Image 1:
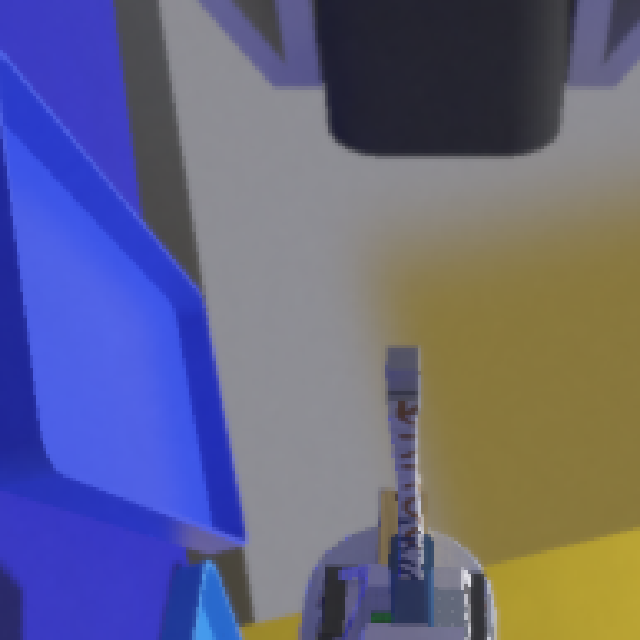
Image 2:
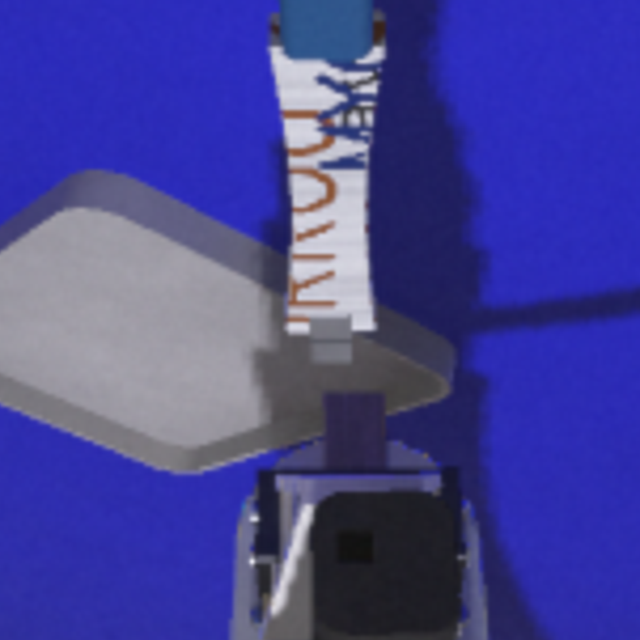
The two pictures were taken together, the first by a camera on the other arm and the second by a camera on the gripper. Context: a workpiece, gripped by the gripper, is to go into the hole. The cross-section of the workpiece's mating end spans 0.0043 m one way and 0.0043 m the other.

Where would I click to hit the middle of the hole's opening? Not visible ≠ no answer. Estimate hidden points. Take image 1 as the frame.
[420, 69]

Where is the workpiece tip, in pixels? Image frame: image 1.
[402, 357]

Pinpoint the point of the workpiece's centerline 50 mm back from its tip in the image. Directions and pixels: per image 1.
[411, 557]

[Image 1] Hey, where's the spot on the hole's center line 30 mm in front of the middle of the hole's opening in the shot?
[424, 291]

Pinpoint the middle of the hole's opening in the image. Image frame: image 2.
[355, 544]

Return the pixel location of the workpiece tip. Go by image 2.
[330, 346]

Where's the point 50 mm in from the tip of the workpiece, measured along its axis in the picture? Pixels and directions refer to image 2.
[326, 17]

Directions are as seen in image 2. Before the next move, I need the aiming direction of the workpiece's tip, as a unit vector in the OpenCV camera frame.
[0.02, 0.63, 0.78]

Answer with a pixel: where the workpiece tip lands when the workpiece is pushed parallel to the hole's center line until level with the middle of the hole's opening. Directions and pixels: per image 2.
[333, 523]

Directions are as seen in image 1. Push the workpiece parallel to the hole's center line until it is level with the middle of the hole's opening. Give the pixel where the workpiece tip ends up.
[388, 52]

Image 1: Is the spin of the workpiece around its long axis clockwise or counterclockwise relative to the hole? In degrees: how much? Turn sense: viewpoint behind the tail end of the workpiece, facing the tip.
Can't tell exactly from this view: probably between 15 degrees clockwise and 16 degrees counterclockwise. I'd look again from closer, or from another side.

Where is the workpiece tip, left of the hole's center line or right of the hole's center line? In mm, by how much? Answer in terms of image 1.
left, 3 mm

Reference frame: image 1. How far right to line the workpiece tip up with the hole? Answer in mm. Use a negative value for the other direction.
3

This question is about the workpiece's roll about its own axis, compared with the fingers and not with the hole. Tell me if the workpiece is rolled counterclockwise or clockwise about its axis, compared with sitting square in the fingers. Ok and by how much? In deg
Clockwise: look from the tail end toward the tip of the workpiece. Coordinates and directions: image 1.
Unclear from this view: somewhere between 16 degrees clockwise and 14 degrees counterclockwise. I'd look again from closer, or from another side.

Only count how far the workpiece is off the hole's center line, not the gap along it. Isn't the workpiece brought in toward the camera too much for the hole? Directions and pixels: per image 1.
No

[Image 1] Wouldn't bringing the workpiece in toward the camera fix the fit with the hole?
Yes

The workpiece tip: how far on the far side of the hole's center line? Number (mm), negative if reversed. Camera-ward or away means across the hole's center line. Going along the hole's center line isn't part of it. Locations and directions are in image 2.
3

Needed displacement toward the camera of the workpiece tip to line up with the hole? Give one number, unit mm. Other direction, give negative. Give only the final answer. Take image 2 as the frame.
3

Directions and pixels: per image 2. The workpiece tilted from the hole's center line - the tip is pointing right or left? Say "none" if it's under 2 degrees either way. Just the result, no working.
none
